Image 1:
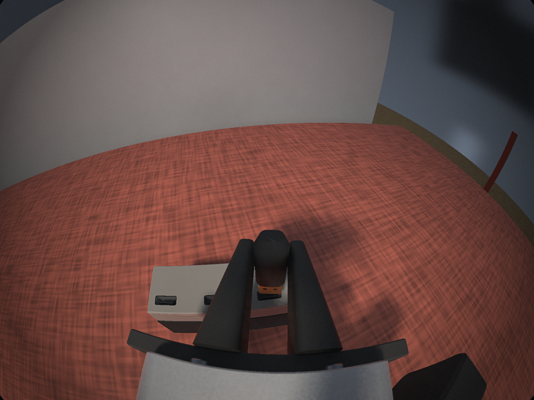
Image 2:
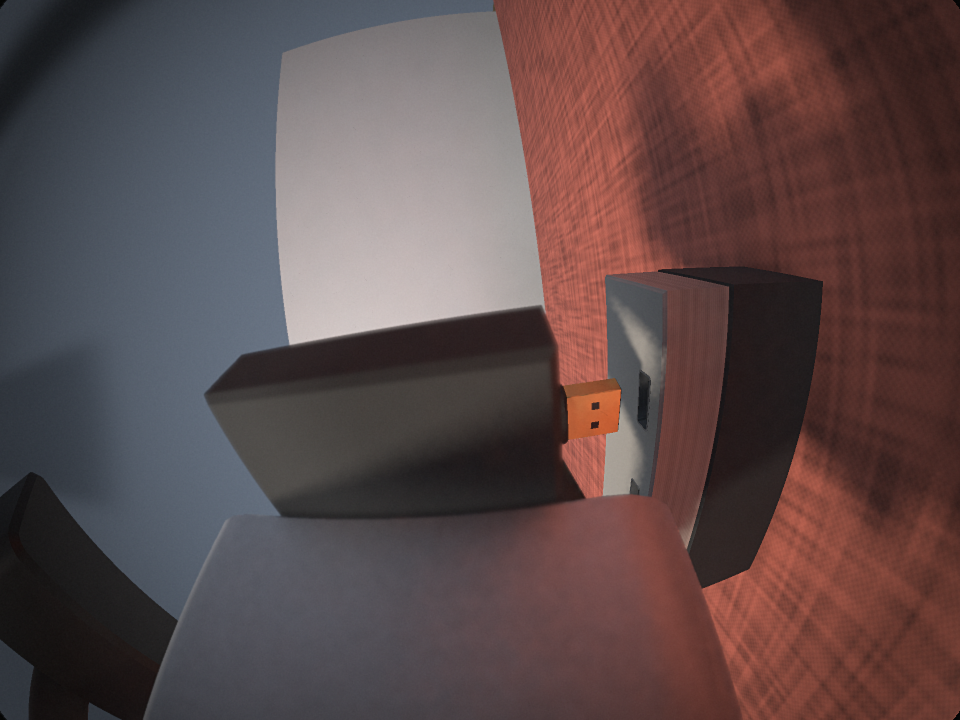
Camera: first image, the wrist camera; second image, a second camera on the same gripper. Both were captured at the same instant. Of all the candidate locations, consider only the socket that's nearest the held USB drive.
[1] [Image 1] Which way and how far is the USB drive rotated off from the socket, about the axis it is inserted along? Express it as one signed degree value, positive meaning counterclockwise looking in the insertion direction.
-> -11.8°

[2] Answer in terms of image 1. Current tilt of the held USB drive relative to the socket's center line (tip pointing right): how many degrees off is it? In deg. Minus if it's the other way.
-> 3.3

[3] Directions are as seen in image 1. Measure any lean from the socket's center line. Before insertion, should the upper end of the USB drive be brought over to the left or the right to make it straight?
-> right

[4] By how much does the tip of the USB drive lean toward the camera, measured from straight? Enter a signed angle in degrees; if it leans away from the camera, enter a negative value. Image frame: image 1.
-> 3.3°

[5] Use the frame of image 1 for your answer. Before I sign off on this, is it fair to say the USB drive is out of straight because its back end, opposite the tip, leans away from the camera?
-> Yes
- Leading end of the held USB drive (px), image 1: (270, 290)
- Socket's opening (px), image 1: (269, 294)
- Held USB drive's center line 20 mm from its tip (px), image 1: (270, 270)
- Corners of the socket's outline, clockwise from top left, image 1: (257, 292), (279, 289), (280, 297), (258, 300)
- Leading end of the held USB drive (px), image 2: (617, 405)
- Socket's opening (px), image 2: (643, 401)
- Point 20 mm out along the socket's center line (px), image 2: (558, 414)
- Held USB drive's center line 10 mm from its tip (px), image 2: (573, 412)
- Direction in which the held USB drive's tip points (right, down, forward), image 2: [0.99, -0.13, -0.08]
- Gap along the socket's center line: 6.6 mm
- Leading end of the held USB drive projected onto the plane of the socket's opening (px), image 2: (643, 400)
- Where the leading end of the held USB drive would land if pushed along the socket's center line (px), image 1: (269, 294)
